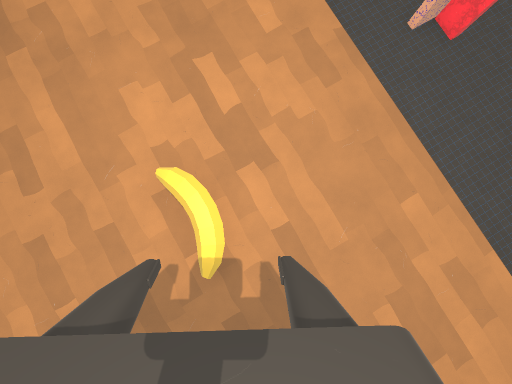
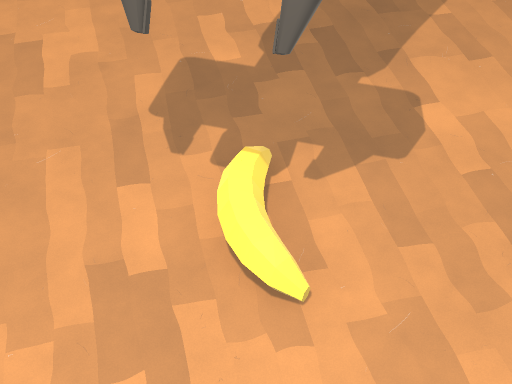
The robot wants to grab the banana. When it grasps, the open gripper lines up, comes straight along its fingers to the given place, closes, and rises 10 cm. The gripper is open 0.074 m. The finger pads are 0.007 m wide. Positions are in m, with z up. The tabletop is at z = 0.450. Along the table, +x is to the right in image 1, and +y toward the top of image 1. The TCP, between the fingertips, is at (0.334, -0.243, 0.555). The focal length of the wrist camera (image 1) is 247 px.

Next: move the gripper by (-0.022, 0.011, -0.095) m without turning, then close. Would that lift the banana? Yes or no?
Yes
